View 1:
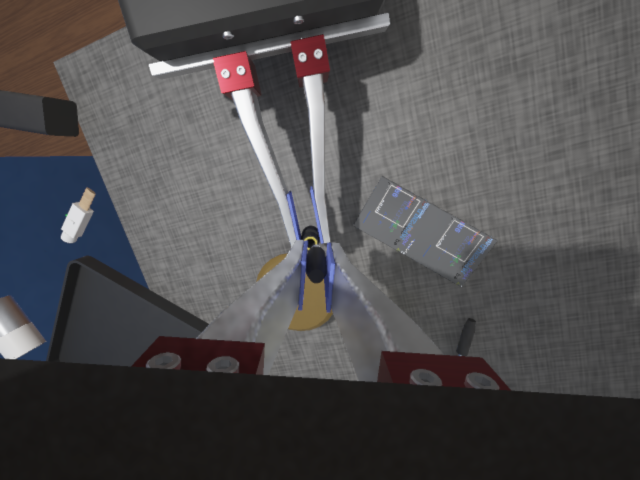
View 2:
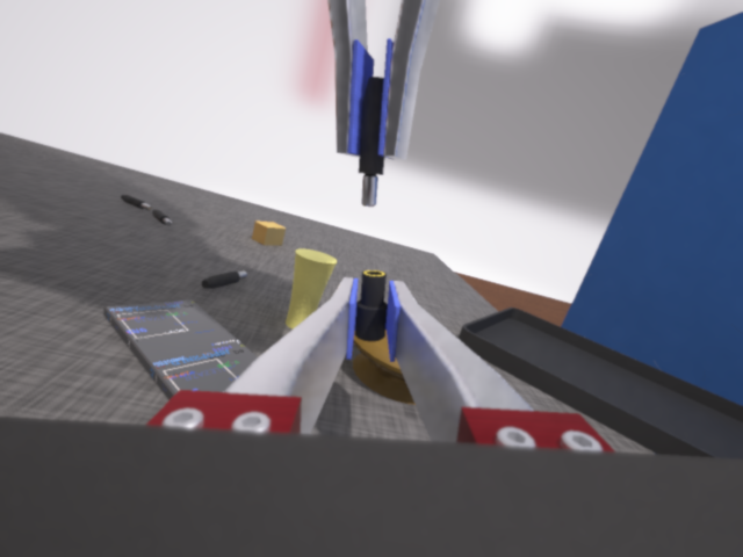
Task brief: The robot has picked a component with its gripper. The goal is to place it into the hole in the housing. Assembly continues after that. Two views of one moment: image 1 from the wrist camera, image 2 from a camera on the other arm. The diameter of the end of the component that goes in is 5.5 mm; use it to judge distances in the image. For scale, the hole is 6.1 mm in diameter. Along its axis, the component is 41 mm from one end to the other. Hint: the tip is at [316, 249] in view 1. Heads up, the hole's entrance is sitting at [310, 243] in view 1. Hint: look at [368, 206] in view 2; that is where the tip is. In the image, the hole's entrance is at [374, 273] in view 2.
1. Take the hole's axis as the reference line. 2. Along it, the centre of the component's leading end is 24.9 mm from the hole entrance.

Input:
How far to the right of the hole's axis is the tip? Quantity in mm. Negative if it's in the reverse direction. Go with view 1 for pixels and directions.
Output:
+3.3

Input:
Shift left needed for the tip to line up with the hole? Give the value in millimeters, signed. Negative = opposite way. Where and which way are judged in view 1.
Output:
+3.3
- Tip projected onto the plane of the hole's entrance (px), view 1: [316, 238]
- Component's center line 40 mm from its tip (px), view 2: [377, 81]
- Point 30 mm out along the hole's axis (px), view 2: [380, 192]
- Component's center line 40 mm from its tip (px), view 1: [316, 275]
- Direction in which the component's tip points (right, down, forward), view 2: [-0.07, 0.96, 0.27]
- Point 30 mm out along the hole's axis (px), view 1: [309, 257]

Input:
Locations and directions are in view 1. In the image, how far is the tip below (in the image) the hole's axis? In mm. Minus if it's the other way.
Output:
-2.8
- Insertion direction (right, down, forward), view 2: [-0.07, 0.96, 0.27]
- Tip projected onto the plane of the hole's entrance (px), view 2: [364, 274]

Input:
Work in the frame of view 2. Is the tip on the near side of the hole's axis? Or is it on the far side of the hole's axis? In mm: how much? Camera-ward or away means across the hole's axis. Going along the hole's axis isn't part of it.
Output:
Near side, 2.1 mm

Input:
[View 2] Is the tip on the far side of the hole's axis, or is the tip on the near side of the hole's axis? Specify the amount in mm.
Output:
Near side, 2.1 mm

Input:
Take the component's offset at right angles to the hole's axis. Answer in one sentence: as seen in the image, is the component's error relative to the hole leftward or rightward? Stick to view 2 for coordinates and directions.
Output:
Its error is leftward.
